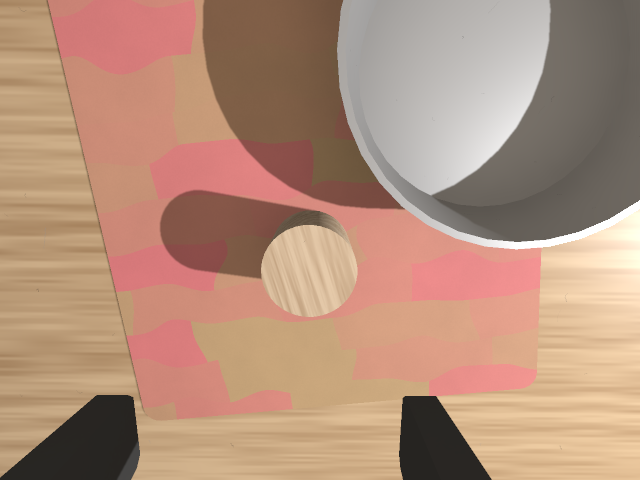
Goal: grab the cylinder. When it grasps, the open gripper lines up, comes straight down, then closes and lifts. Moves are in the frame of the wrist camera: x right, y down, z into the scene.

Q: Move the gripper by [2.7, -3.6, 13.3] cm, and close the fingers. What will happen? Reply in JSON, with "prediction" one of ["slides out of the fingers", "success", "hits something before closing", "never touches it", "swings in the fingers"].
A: {"prediction": "hits something before closing"}

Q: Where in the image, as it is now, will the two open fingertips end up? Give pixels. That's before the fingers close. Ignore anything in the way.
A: [298, 245] and [398, 246]
